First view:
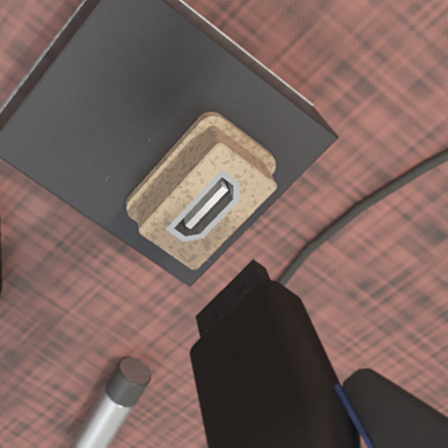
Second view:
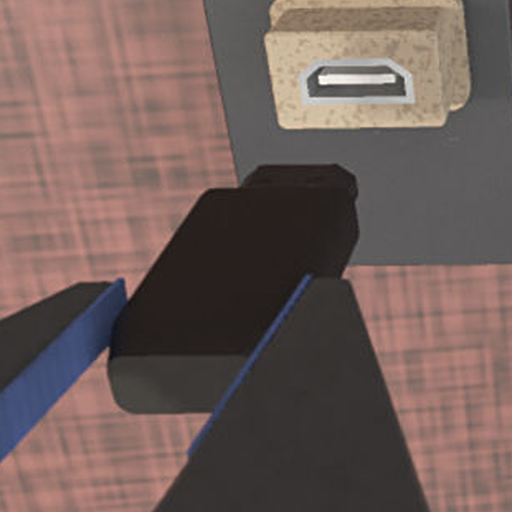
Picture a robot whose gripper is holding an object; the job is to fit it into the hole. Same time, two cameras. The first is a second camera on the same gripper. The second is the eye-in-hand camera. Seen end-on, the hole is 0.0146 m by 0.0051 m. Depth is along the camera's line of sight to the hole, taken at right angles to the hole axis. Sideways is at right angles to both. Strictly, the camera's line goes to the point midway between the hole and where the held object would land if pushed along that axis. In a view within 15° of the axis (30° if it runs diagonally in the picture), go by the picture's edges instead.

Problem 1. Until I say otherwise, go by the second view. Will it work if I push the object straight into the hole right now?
Yes. It's lined up and straight, so slide it straight in.
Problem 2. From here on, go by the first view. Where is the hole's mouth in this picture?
(206,209)
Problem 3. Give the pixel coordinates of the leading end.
(233,294)
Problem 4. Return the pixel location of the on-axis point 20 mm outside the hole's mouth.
(223,263)
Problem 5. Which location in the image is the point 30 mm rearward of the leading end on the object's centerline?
(277,429)
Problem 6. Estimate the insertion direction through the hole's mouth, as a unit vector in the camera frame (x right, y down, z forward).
[0.03, -0.41, 0.91]
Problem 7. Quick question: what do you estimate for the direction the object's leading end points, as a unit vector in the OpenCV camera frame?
[0.03, -0.41, 0.91]
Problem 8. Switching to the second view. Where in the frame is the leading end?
(301,178)
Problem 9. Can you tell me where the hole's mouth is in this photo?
(355,81)
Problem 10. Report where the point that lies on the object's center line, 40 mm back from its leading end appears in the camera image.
(187,383)
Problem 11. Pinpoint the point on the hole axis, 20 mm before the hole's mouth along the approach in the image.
(320,144)
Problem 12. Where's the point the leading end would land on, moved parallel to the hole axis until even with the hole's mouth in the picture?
(356,81)
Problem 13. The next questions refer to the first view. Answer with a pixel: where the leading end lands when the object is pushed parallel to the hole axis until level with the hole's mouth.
(206,210)
